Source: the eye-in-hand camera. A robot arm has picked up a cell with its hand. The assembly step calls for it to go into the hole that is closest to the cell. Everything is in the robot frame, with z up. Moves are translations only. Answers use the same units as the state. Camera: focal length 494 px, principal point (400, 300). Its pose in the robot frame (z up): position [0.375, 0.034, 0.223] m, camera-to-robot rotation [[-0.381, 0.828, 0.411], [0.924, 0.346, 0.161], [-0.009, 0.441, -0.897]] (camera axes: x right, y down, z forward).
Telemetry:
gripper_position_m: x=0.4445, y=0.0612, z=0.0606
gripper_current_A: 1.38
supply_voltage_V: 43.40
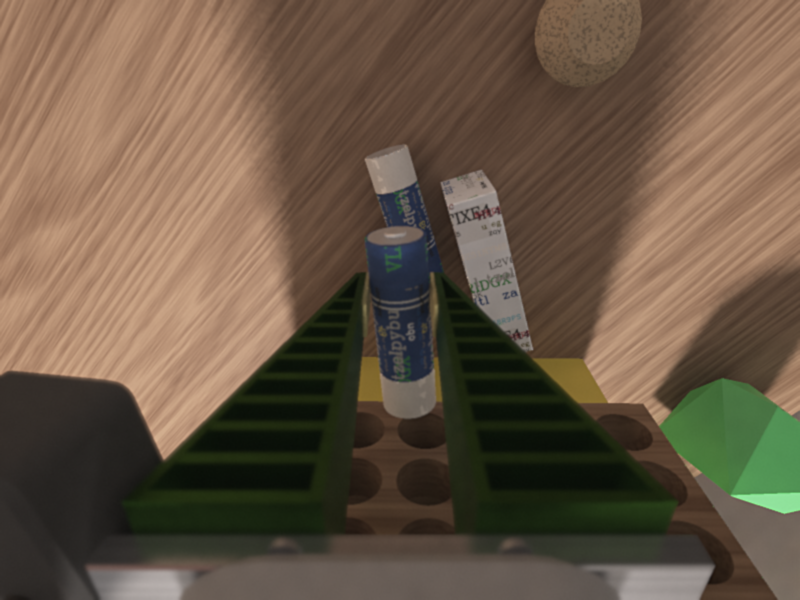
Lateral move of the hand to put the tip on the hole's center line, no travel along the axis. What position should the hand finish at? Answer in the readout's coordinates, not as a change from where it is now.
x=0.4422, y=0.0668, z=0.0615
